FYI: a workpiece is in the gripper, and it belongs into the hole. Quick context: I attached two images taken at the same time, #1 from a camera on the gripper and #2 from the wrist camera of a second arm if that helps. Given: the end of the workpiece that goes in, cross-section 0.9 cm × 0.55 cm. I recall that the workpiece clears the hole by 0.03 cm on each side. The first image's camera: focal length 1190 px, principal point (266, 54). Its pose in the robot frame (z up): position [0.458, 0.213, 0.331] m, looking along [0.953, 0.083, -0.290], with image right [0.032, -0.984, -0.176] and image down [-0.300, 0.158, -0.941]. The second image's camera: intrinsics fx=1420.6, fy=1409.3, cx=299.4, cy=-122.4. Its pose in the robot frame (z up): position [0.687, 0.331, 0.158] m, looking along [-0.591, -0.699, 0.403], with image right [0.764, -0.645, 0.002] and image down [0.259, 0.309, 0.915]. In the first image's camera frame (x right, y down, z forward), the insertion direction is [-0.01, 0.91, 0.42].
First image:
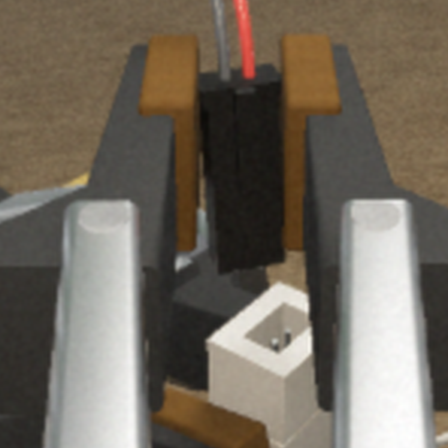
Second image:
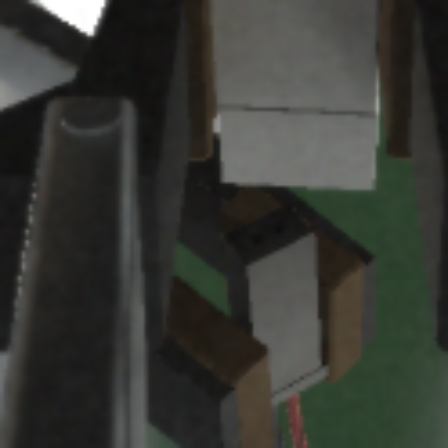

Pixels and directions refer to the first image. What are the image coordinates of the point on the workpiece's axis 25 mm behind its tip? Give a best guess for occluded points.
(237, 84)
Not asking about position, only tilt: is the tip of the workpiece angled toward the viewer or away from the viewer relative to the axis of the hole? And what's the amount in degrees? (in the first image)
toward, 3 degrees
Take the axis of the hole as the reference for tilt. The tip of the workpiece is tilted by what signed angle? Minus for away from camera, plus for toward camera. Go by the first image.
+3°
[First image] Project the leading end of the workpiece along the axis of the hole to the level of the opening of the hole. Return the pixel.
(246, 333)
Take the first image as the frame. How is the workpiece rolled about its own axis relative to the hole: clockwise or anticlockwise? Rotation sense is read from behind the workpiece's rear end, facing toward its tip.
clockwise
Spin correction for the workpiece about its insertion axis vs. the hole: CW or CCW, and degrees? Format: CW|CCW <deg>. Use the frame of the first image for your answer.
CCW 38
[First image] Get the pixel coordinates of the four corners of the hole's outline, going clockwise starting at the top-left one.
(241, 336), (283, 301), (319, 318), (278, 354)
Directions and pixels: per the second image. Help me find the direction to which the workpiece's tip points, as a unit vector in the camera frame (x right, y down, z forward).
[-0.04, -0.84, -0.54]
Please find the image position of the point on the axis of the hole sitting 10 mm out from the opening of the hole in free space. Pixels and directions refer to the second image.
(304, 202)
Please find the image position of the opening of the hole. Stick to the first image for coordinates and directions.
(281, 327)
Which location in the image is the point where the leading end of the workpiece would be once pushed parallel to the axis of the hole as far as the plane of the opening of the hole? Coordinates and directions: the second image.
(264, 160)
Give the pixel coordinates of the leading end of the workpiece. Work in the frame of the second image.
(268, 232)
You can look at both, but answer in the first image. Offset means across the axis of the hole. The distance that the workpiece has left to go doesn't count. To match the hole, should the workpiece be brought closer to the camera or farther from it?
Farther
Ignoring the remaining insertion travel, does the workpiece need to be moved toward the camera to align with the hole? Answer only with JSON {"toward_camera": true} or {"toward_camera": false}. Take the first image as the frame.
{"toward_camera": false}
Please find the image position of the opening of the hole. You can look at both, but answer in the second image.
(303, 142)
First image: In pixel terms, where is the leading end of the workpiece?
(246, 259)
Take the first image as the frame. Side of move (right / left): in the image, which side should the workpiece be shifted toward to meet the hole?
Right
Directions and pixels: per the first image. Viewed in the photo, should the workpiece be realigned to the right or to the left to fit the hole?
Right
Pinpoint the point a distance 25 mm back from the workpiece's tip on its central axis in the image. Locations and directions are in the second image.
(278, 374)
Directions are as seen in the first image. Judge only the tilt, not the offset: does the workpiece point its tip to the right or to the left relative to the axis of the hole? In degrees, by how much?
right, 3 degrees
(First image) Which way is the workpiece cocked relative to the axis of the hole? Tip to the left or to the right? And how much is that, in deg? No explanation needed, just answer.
right, 3 degrees
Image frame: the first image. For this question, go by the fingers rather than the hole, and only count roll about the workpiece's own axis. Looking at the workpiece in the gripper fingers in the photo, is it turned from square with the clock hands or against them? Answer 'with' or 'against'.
against
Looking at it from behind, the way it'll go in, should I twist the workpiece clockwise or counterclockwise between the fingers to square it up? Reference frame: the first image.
clockwise
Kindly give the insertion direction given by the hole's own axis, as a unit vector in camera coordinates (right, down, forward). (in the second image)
[-0.02, -0.80, -0.60]
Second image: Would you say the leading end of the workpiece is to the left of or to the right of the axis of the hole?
left
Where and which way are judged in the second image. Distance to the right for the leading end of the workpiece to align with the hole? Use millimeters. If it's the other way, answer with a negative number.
4
